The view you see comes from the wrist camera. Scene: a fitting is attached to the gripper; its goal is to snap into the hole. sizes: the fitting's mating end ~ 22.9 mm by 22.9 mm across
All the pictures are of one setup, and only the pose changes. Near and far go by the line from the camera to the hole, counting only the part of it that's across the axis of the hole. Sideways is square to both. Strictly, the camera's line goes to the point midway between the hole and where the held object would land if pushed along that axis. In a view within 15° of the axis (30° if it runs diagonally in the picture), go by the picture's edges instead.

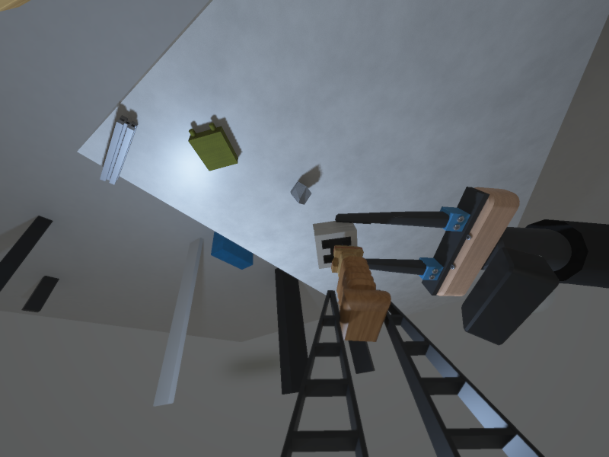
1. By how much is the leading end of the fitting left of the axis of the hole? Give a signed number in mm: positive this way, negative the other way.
-6
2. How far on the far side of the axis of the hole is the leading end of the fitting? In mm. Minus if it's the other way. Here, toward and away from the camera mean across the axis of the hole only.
4
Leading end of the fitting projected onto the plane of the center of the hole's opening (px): (344, 252)
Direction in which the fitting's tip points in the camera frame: [0.03, -0.50, 0.87]

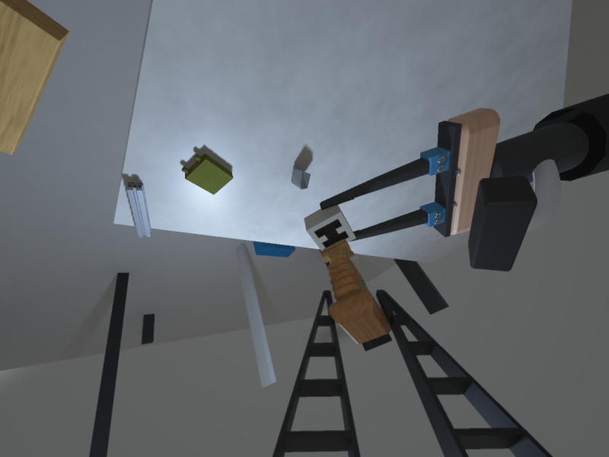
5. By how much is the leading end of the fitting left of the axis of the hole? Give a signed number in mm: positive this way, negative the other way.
0
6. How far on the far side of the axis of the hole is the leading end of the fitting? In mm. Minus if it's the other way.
1
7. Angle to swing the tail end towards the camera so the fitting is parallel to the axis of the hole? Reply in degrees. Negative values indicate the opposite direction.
0
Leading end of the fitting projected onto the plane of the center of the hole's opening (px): (332, 235)
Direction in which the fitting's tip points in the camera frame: [-0.09, -0.57, 0.82]

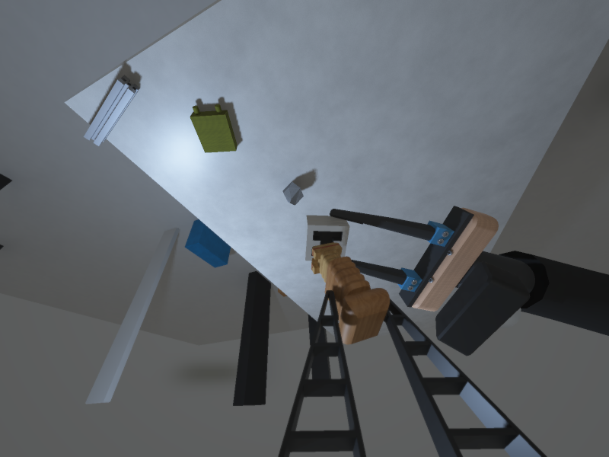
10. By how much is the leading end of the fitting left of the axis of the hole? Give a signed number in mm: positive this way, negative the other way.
5
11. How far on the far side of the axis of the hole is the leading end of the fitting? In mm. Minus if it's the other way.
3
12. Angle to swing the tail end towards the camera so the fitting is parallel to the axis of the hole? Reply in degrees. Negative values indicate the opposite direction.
12
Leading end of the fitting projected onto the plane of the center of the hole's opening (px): (321, 248)
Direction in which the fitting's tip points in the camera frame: [-0.30, -0.54, 0.78]

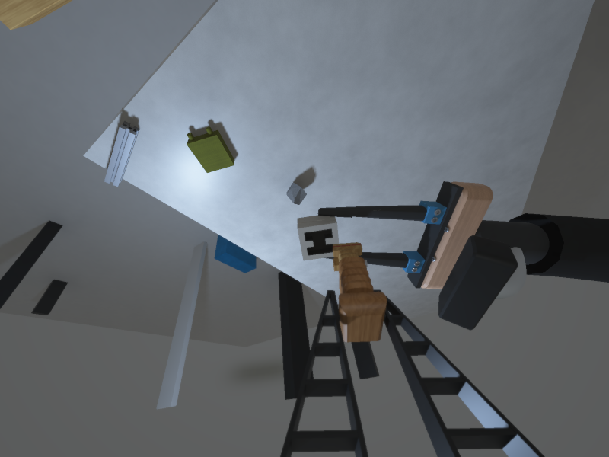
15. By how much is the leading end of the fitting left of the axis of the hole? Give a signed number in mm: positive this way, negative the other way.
-21
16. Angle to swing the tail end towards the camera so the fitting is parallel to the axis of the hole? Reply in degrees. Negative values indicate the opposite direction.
5
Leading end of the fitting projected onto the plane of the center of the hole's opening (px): (342, 242)
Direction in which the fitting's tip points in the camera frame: [0.03, -0.56, 0.83]

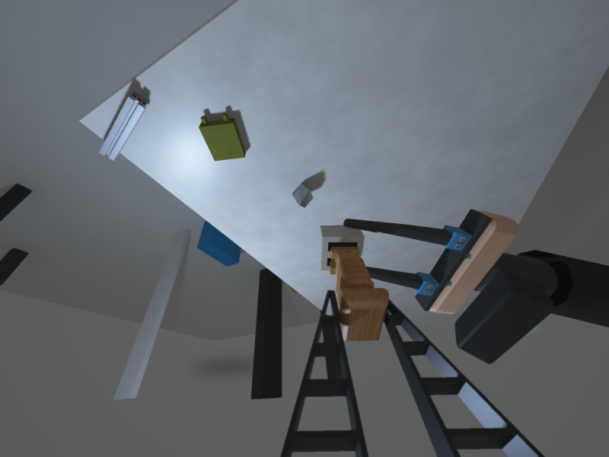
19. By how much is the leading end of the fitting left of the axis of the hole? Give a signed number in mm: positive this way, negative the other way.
0
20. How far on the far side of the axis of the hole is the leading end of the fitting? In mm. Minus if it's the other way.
0
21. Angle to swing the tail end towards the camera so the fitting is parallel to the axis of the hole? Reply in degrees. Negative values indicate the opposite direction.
0
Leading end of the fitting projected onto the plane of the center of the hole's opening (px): (341, 254)
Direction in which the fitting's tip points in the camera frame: [-0.01, -0.47, 0.88]

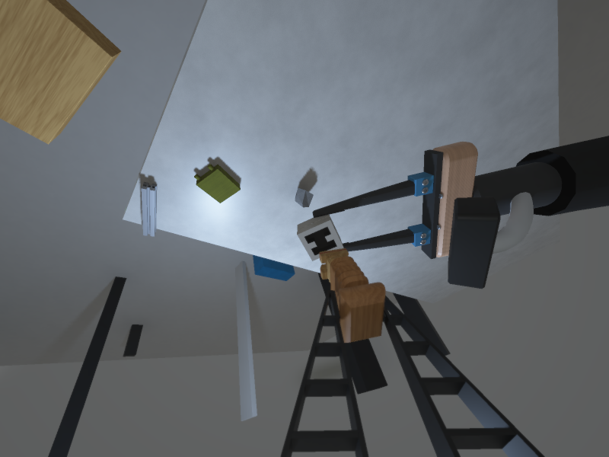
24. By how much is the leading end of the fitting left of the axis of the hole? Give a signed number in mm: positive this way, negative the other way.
-6
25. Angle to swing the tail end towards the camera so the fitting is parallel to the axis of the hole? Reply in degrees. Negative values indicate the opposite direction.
-2
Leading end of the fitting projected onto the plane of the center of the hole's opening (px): (327, 241)
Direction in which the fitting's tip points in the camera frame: [-0.15, -0.40, 0.91]

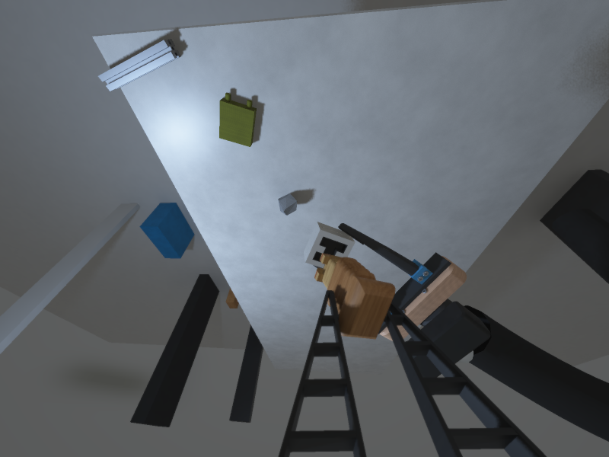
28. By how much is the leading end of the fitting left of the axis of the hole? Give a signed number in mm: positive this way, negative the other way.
6
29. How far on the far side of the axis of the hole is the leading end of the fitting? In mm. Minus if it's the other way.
4
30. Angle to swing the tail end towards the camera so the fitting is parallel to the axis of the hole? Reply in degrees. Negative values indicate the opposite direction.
-2
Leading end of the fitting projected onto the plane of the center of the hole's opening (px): (325, 258)
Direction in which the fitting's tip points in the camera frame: [-0.22, -0.26, 0.94]

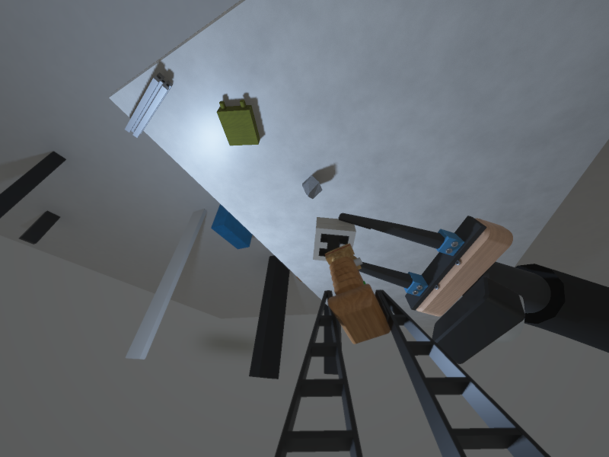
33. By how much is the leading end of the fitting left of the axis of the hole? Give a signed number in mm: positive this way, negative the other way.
-6
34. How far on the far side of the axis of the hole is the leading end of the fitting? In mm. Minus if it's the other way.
1
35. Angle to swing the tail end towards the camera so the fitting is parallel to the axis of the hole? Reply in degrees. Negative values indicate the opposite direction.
-1
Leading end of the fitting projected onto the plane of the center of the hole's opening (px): (340, 247)
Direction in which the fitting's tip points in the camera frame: [-0.01, -0.47, 0.88]
